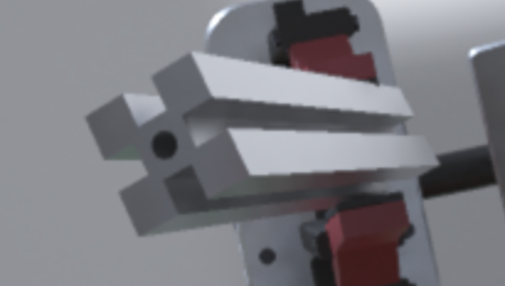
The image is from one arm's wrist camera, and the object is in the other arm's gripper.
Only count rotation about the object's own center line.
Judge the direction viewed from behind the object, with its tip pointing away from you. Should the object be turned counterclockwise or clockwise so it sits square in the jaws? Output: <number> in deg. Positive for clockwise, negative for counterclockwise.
-14

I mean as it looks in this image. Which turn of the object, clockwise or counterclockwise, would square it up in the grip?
clockwise
